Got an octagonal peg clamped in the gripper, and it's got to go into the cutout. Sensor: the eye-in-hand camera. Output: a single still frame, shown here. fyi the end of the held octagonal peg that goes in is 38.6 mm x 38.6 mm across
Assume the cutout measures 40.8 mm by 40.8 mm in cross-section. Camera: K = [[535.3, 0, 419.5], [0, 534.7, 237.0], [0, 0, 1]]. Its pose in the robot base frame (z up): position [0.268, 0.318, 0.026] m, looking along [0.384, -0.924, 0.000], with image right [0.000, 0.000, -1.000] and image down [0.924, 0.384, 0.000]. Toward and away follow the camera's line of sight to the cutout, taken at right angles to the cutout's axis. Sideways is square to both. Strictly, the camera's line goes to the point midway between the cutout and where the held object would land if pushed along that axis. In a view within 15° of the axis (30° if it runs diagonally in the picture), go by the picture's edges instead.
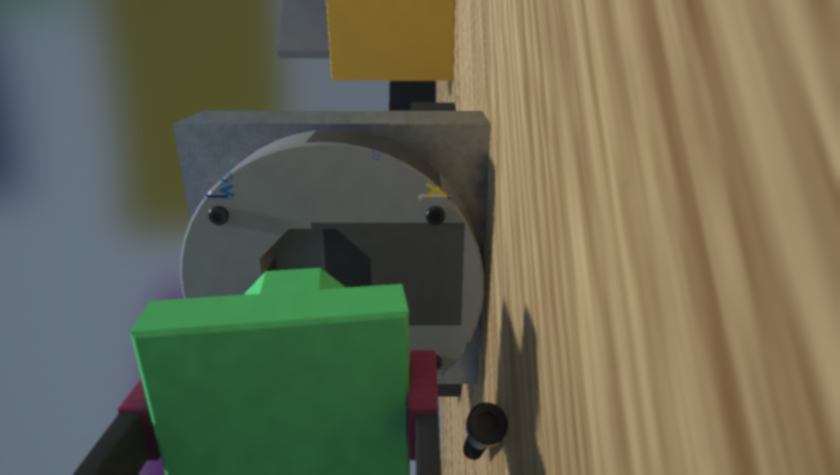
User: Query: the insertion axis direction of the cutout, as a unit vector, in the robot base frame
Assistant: [0.00, -1.00, 0.00]
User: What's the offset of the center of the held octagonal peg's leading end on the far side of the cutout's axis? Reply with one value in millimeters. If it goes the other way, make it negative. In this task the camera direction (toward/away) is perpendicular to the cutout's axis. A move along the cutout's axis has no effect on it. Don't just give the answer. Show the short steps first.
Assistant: Leading end at (299, 322), cutout at (316, 279)
Gap along the axis ≈ 32.7 mm
Pushed straight in, it lands at (317, 276)
Its miss has a component of 3.2 px toward the camera
Scale that way ≈ 2.37 px/mm
Offset = 3.2 / 2.37 = 1.4 mm
Answer: -1.4
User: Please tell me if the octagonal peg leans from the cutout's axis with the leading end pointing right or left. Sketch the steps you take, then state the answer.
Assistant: Leading end at (299, 322)
30 mm back along its center line: (292, 382)
If it were straight, that would be at (275, 382)
The difference has a component of 15.6 px right
At about 3.82 px/mm, that's 15.6 / 3.82 = 4.1 mm
Its tail end leans asin(4.1 / 30) = 8° that way, so its leading end points left
Answer: Left
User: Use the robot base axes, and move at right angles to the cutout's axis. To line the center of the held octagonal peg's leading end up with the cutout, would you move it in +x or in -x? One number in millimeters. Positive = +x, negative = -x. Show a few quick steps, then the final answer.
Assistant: Move right ≈ 0.2 mm, along [0.39, 0.00, -0.92]
Move away from the camera ≈ 1.4 mm, along [0.92, 0.00, 0.39]
x: 0.2 × 0.39 + 1.4 × 0.92 = 1.4 mm
Answer: 1.4
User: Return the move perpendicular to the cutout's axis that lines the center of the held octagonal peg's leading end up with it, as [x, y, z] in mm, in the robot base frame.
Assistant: [1.3, 0.0, 0.4]
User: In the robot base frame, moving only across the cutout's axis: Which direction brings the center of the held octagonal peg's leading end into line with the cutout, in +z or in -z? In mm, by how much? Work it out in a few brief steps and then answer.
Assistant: Move right ≈ 0.2 mm, along [0.39, 0.00, -0.92]
Move away from the camera ≈ 1.4 mm, along [0.92, 0.00, 0.39]
z: 0.2 × -0.92 + 1.4 × 0.39 = 0.4 mm
Answer: +z, 0.4 mm
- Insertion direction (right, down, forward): [0.00, -0.38, 0.92]
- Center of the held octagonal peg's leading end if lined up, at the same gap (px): (298, 326)
